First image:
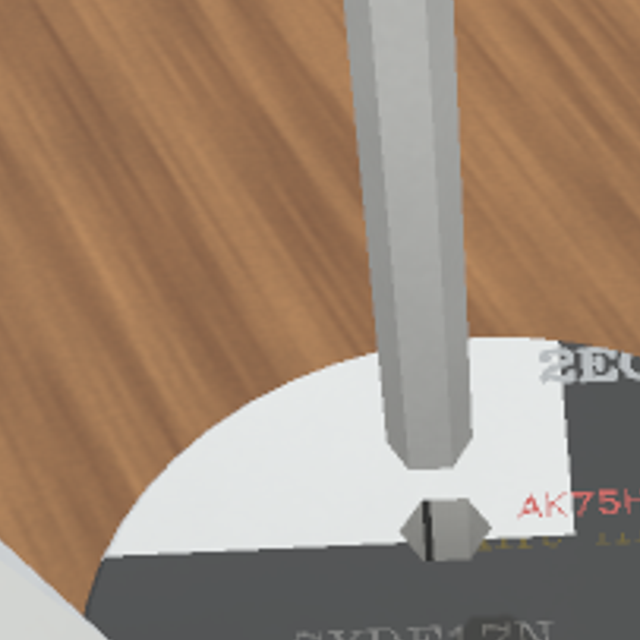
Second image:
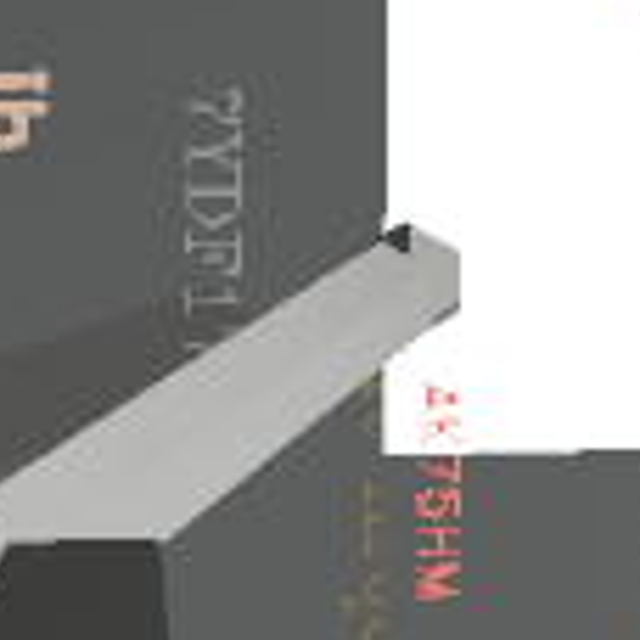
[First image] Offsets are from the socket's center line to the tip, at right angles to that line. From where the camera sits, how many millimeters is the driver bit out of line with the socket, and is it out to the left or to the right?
0.7 mm, to the left
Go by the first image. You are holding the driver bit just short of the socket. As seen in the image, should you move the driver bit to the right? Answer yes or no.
Yes
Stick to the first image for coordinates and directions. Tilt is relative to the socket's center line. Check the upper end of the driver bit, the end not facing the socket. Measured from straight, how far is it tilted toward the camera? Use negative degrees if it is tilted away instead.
4.0°
